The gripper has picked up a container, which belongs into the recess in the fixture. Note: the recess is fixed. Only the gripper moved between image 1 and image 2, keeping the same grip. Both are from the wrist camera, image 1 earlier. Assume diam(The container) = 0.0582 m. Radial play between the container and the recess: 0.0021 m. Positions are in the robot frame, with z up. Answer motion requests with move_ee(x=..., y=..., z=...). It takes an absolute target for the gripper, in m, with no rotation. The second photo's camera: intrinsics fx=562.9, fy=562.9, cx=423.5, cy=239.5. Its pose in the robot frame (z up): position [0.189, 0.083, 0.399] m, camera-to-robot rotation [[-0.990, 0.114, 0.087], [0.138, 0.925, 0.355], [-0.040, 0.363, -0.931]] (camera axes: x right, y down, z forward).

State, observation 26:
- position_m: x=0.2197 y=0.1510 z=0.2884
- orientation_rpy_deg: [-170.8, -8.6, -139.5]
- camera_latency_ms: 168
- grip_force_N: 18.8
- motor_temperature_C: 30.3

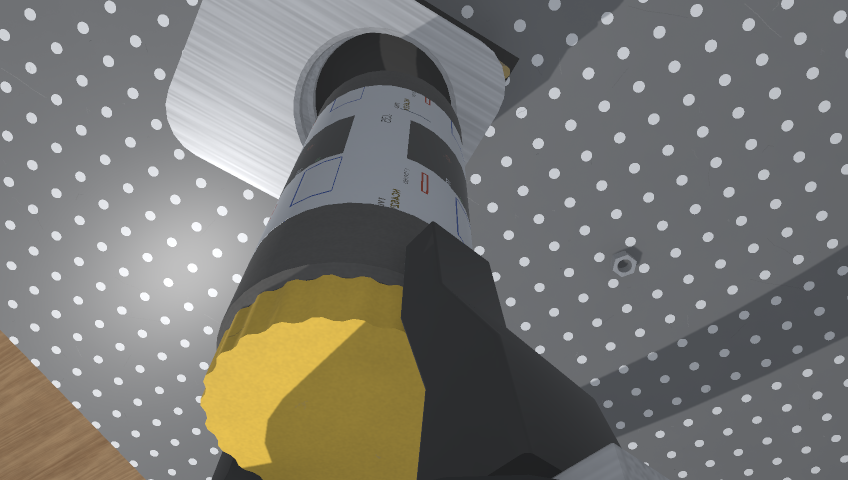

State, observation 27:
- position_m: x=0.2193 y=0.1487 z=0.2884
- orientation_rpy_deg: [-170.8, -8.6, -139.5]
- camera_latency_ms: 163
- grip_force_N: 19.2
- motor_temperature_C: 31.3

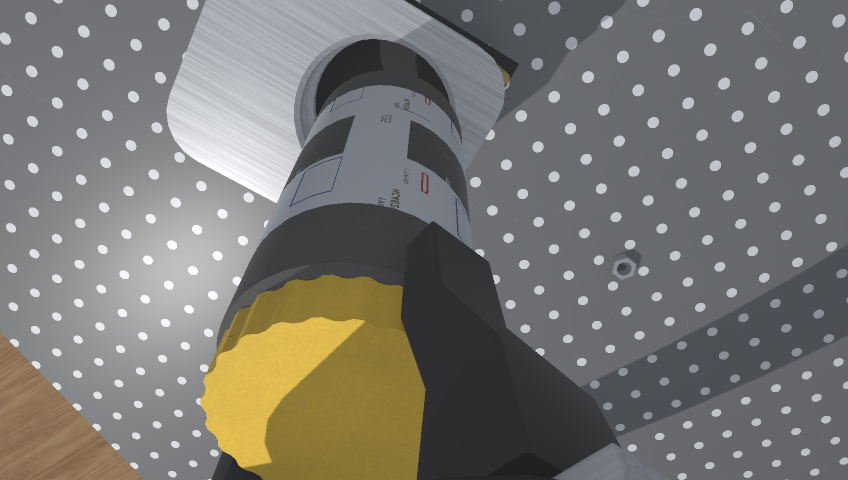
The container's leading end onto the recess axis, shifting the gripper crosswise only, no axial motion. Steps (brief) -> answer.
Now at x=0.2193 y=0.1487 z=0.2884
Move by x=0.0052 y=-0.0080 z=0.0000
x: 0.2193 + 0.0052 = 0.2245
y: 0.1487 - 0.0080 = 0.1407
z: 0.2884 + 0.0000 = 0.2884
Final answer: move_ee(x=0.2245, y=0.1407, z=0.2884)
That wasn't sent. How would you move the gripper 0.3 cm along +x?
move_ee(x=0.2223, y=0.1487, z=0.2884)
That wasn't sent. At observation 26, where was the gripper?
x=0.2197 y=0.1510 z=0.2884
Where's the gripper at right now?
x=0.2193 y=0.1487 z=0.2884
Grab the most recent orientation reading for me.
[-170.8, -8.6, -139.5]
